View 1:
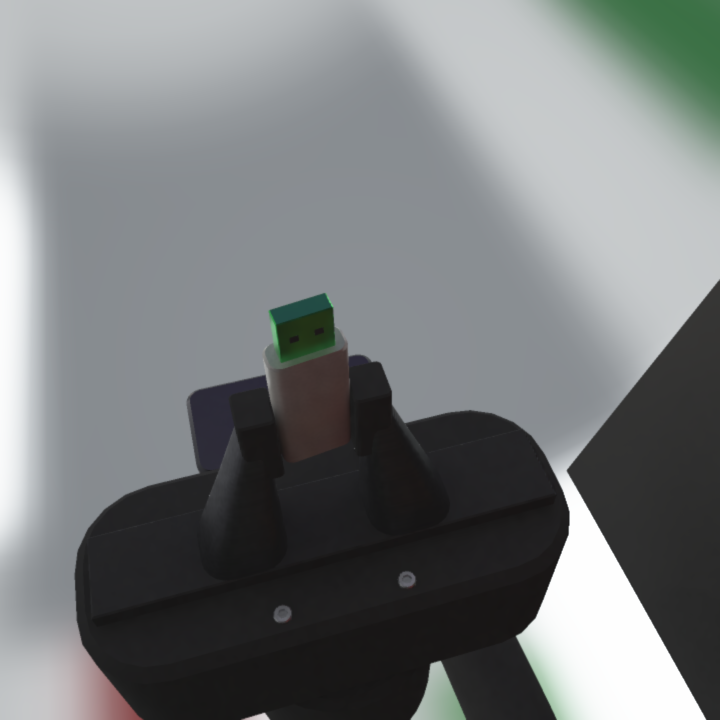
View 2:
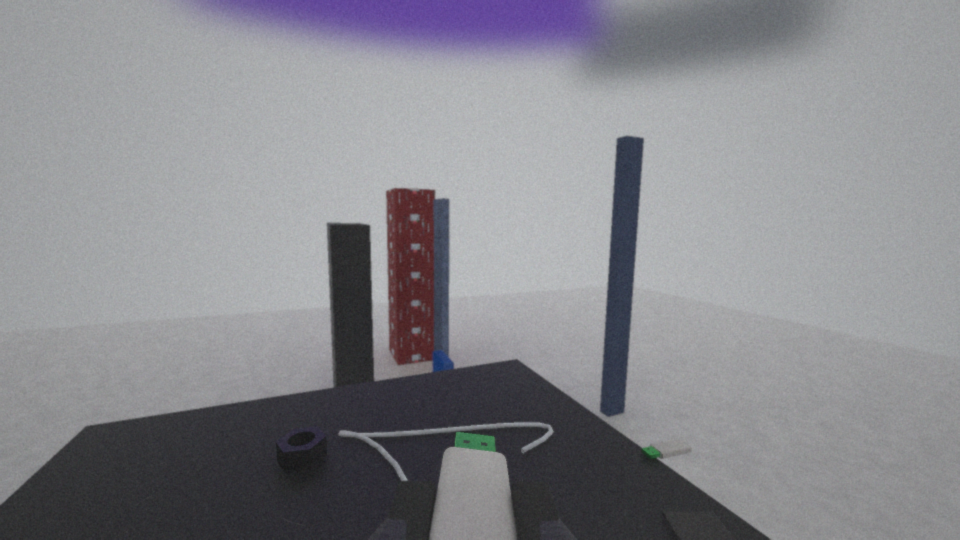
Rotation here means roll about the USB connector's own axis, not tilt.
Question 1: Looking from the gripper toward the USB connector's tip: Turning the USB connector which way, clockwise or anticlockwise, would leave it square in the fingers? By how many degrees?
anticlockwise, 7°
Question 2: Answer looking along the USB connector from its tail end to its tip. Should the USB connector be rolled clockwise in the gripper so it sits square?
no
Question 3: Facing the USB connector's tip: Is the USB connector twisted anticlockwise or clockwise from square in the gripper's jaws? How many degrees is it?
anticlockwise, 7°
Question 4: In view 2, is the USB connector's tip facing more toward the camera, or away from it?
away
